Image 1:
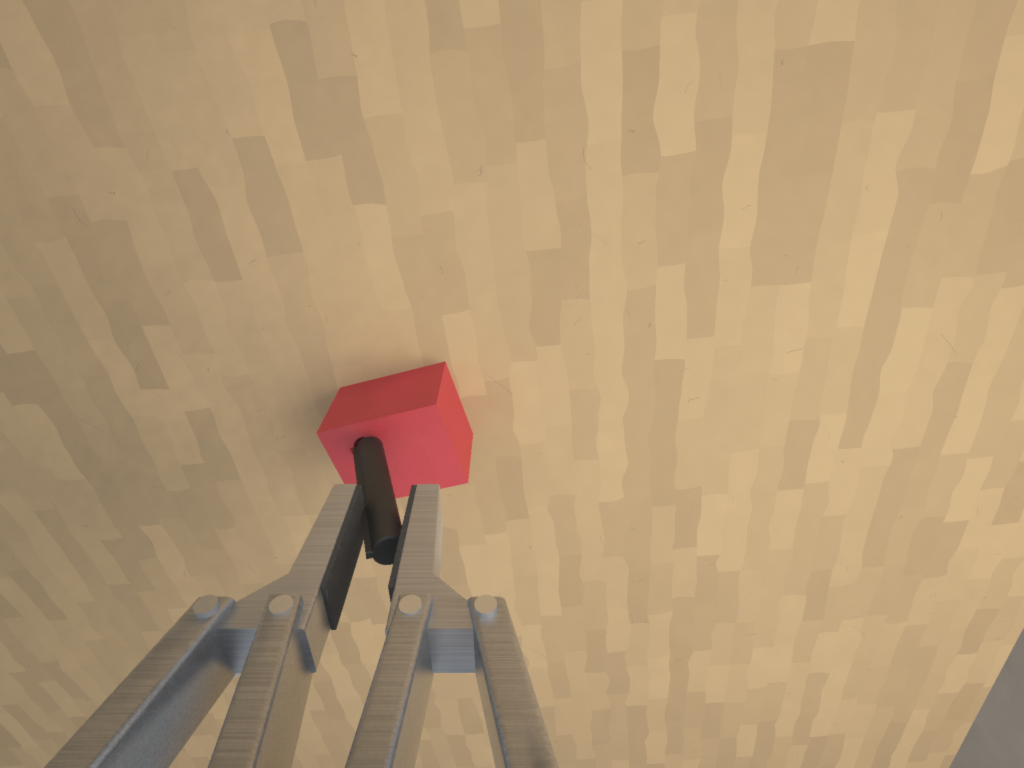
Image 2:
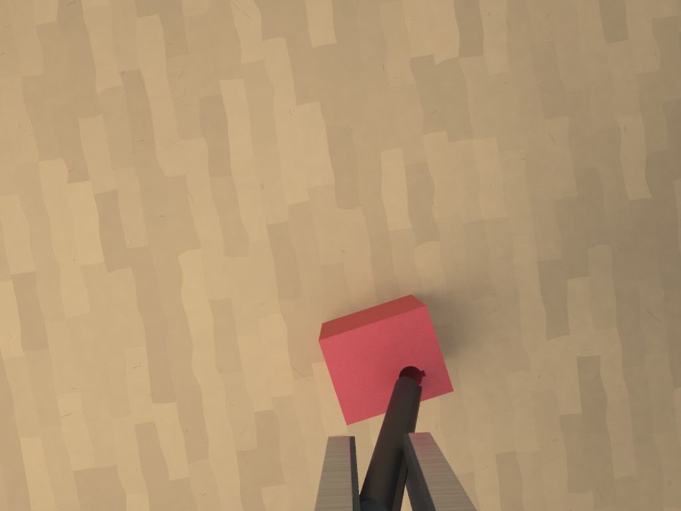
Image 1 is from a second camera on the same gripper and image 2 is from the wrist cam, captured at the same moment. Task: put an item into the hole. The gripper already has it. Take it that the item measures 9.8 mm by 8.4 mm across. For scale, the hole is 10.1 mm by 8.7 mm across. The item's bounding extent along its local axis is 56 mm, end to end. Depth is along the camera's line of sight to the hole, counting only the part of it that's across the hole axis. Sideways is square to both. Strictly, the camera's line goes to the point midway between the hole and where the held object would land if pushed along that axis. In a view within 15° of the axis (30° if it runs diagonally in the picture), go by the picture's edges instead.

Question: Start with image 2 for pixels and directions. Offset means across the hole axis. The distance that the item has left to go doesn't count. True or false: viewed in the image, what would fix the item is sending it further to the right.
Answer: True
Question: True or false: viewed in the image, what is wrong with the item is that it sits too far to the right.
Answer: False
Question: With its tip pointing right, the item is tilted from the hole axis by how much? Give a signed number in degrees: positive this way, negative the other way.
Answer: 20
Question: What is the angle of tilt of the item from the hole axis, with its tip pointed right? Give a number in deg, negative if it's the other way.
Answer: 20
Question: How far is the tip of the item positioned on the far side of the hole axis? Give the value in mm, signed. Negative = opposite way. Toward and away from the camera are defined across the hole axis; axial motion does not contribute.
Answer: 1.2
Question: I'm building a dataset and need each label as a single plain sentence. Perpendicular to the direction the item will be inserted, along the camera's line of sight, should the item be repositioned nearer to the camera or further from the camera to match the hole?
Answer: It should be repositioned nearer to the camera.
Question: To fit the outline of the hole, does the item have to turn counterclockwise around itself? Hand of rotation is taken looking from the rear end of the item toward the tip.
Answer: yes
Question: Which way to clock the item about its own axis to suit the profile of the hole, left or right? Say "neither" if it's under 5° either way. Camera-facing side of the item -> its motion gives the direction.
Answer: left
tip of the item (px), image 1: (370, 447)
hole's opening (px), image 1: (366, 447)
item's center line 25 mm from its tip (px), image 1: (377, 486)
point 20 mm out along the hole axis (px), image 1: (351, 486)
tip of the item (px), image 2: (406, 386)
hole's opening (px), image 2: (410, 377)
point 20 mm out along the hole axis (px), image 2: (422, 400)
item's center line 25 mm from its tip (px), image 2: (395, 429)
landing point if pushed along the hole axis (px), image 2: (405, 383)
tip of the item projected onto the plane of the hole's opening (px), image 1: (371, 442)
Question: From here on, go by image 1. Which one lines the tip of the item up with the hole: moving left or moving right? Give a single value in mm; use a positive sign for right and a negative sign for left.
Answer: -1.0
